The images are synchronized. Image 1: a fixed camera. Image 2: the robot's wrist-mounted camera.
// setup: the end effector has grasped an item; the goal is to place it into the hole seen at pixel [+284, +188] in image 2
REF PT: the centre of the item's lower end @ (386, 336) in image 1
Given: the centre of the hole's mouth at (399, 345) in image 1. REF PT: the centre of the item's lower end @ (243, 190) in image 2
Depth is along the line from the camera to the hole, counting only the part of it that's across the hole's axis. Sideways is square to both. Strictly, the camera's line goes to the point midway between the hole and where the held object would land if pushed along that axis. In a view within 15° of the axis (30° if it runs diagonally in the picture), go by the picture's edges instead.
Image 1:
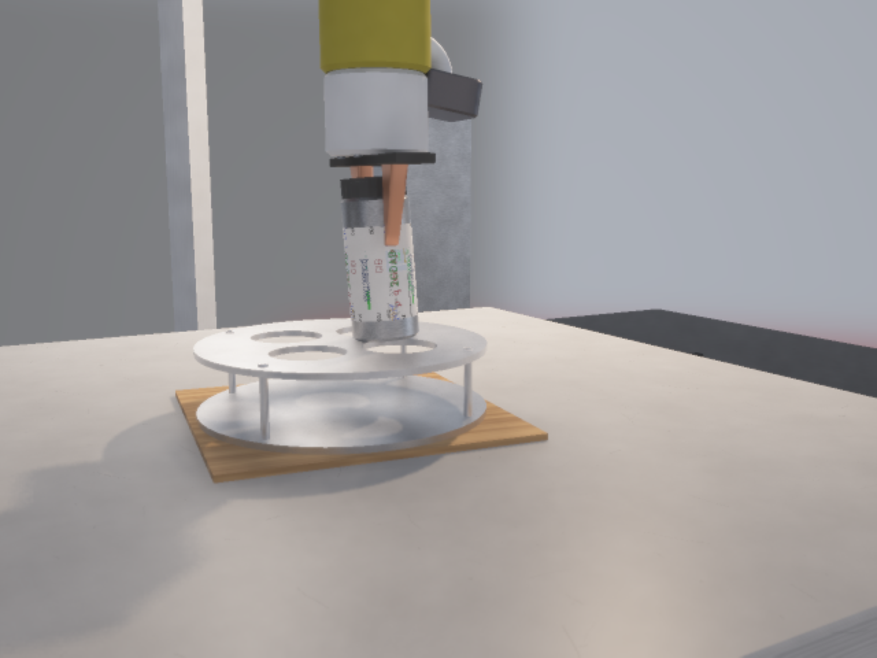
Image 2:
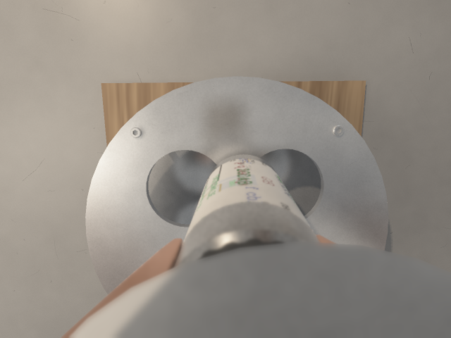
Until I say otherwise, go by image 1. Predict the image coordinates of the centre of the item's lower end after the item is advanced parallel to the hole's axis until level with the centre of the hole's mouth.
(386, 339)
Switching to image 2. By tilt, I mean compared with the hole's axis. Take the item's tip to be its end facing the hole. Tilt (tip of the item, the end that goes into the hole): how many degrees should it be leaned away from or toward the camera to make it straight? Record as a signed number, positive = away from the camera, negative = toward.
2°
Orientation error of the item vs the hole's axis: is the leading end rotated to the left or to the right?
right
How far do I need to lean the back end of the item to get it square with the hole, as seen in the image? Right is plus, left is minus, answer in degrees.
4°
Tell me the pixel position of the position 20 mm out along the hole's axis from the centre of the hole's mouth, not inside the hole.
(293, 198)
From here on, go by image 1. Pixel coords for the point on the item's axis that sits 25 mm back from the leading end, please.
(383, 298)
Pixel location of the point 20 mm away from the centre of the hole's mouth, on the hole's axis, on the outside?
(399, 313)
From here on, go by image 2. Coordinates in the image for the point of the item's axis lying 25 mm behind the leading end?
(244, 207)
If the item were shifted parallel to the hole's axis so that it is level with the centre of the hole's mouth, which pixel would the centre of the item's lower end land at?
(242, 189)
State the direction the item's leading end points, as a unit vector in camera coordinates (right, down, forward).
[0.04, -0.23, 0.97]
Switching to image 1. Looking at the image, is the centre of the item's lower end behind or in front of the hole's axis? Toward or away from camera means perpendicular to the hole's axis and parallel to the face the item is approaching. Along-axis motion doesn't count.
behind
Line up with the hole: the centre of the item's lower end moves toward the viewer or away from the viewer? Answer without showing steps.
toward
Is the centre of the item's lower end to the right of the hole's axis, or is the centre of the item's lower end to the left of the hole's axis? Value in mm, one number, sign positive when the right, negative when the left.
-8.3
